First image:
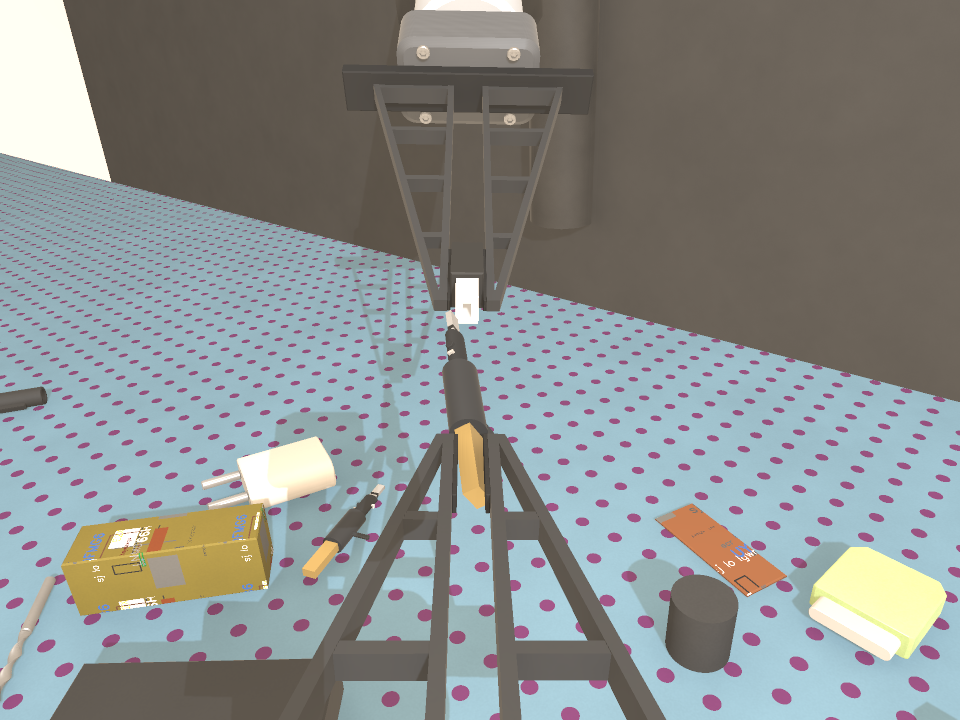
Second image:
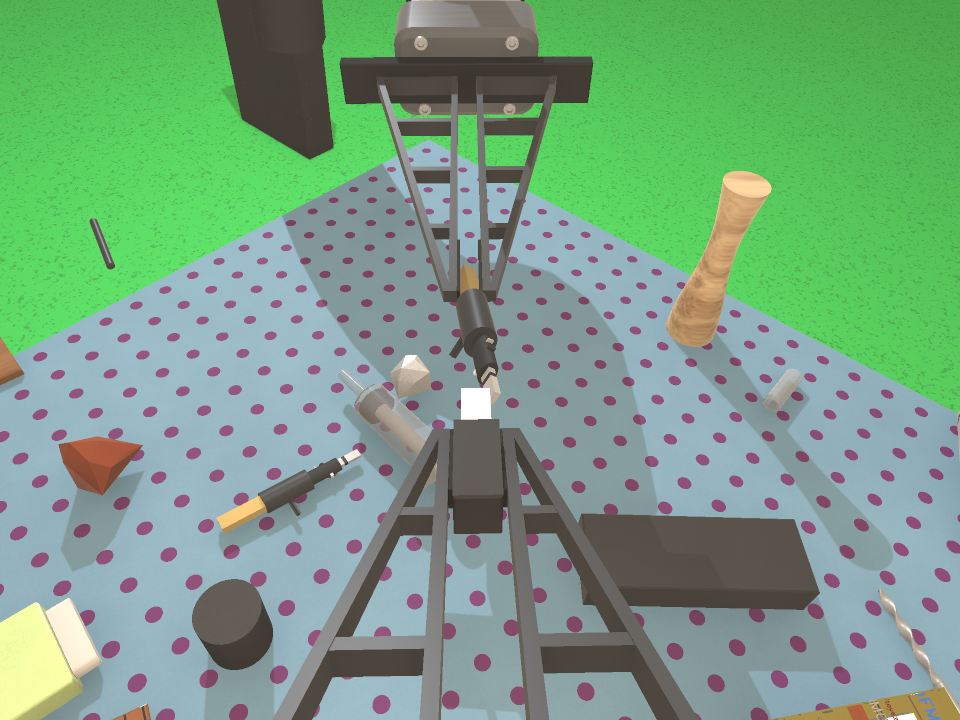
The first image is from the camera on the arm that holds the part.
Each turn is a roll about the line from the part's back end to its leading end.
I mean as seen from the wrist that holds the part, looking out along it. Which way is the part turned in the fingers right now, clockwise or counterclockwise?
counterclockwise
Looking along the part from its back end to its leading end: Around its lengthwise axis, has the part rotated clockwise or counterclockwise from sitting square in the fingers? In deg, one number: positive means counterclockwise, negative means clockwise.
30
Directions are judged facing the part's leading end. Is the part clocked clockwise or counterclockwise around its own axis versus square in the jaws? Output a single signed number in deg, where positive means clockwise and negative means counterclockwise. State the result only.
30
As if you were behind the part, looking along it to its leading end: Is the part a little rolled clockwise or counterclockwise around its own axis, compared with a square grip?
counterclockwise
